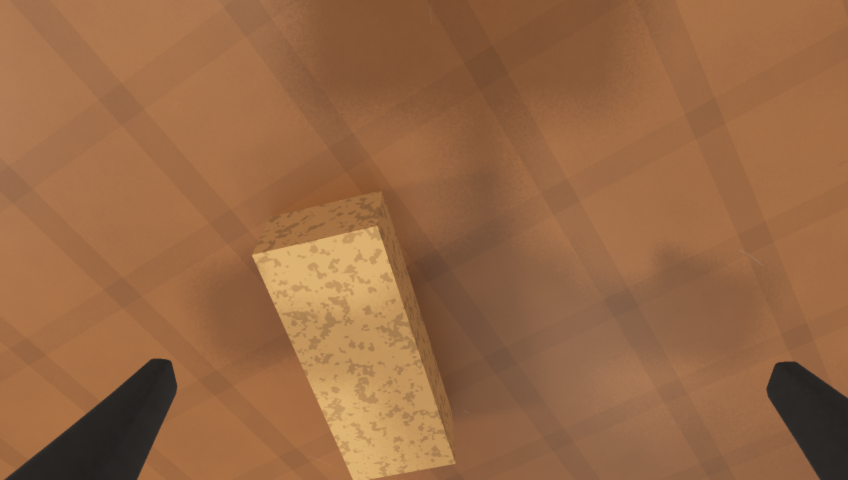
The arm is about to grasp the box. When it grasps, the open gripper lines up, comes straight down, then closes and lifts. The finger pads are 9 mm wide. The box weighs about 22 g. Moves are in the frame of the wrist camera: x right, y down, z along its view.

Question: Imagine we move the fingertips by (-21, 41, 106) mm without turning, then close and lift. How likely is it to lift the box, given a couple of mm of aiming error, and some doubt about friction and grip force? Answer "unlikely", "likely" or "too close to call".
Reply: likely

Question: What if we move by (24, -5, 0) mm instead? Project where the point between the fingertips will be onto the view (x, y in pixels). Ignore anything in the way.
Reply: (608, 349)

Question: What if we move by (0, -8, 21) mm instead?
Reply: (465, 318)

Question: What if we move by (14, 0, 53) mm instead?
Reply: (511, 332)

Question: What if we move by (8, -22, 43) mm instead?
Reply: (493, 250)
